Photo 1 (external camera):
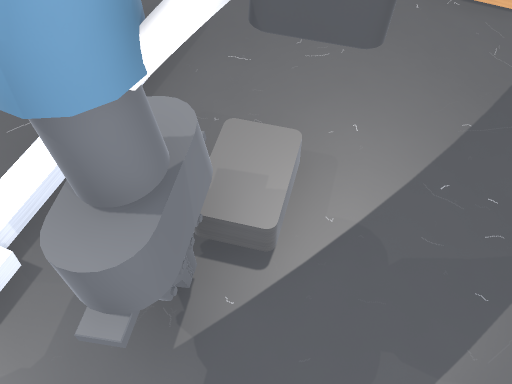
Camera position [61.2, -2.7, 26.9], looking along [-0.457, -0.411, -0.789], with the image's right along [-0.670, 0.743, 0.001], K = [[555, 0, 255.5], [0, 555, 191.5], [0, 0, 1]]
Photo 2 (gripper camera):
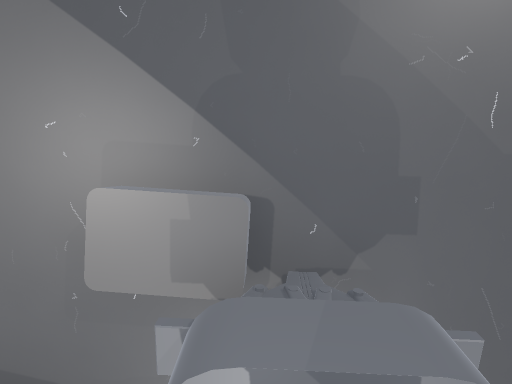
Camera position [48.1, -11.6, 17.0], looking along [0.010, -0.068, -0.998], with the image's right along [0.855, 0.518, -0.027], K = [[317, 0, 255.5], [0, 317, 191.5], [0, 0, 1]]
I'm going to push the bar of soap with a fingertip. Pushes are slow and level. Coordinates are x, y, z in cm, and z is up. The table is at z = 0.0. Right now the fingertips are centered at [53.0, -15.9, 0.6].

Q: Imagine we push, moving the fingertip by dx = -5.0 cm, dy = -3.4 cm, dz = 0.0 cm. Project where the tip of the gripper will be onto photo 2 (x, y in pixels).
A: [188, 294]

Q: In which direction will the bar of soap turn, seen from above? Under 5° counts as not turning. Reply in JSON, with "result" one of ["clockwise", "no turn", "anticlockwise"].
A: {"result": "clockwise"}
